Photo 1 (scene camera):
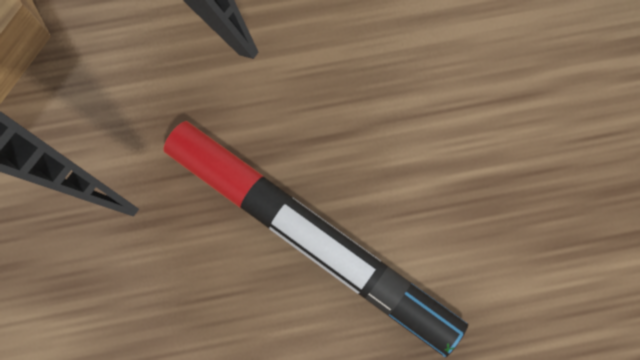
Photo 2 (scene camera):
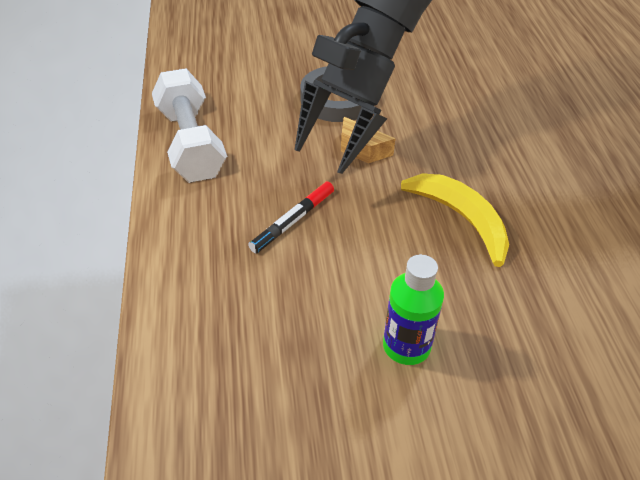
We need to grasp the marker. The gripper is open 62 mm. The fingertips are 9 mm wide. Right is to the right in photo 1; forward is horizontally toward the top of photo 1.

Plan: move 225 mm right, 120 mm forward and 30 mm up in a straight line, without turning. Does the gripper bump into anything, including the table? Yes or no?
Yes
